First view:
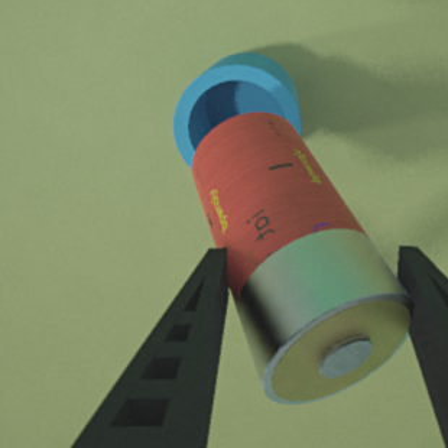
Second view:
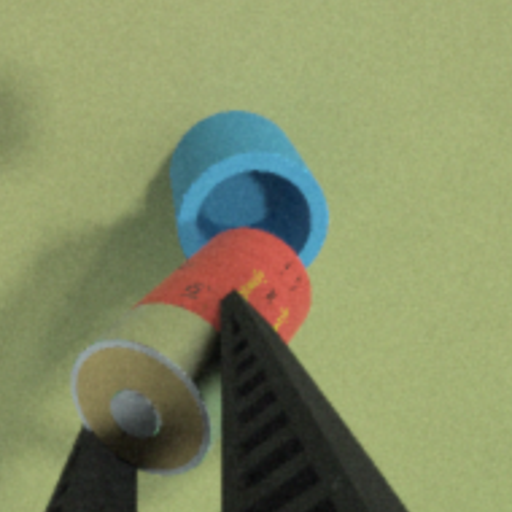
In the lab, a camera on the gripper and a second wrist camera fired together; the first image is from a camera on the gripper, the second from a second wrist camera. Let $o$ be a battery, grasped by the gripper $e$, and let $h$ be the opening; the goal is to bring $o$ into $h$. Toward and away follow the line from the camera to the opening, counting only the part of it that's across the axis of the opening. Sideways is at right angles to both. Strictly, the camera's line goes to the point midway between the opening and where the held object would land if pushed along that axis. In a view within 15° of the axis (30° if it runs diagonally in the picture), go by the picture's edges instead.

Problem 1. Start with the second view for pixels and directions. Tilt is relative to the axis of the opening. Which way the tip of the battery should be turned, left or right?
It should be turned to the left.
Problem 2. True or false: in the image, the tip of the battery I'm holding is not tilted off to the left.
True
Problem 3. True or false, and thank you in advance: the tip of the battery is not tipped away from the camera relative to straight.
False
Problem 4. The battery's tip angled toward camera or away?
away
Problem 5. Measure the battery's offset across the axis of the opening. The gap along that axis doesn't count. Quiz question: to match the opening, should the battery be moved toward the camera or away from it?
Toward it
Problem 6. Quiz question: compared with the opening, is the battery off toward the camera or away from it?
Away from it
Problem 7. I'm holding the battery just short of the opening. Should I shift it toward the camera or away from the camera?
I should shift it toward the camera.
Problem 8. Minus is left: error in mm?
-5.7 mm
